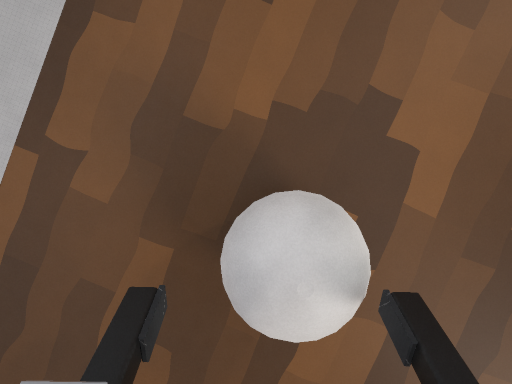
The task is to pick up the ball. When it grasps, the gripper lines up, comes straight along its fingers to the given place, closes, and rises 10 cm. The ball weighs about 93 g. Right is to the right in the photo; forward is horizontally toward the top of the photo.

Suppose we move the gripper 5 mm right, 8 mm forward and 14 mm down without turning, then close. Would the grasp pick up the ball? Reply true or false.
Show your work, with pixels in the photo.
Open fingertips: (187, 264) and (379, 268)
Their height above the table: 41 mm
Way in: clear.
The fingers overlap it by 26 mm from their tips.
Width at the pads: 64 mm
Once gripped, the pads press on it about 10° from head-on.
Weight: about 93 g
Center of mass: (293, 262)
The pads can hold that.
Answer: true

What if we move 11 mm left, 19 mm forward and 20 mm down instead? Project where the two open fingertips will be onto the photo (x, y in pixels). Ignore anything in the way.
(153, 236) and (339, 240)

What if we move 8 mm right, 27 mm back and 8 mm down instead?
(192, 350) and (389, 353)

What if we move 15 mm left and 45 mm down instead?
(159, 263) and (318, 266)

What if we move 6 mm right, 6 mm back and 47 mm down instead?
(201, 273) and (356, 276)

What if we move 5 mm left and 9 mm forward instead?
(153, 274) and (367, 278)

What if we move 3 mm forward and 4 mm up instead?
(165, 291) and (385, 296)

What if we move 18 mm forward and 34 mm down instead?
(184, 232) and (354, 236)
